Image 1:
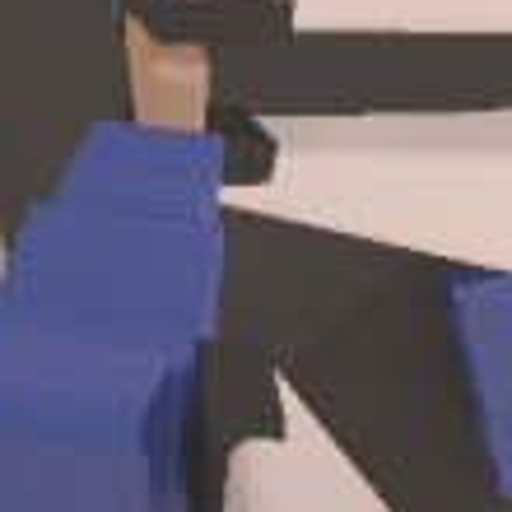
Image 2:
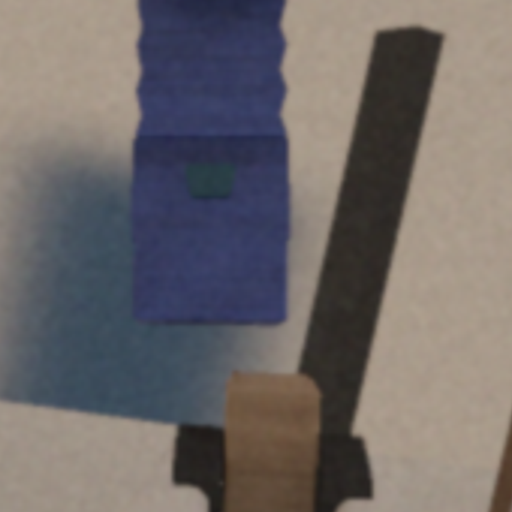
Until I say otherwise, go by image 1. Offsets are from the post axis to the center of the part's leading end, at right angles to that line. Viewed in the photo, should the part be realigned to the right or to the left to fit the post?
Right
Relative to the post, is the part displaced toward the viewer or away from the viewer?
Away from the viewer
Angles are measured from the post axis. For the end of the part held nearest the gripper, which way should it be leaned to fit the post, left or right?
right
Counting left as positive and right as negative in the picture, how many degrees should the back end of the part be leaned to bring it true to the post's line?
-11°
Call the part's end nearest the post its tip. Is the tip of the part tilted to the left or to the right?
The tip is tilted to the right.
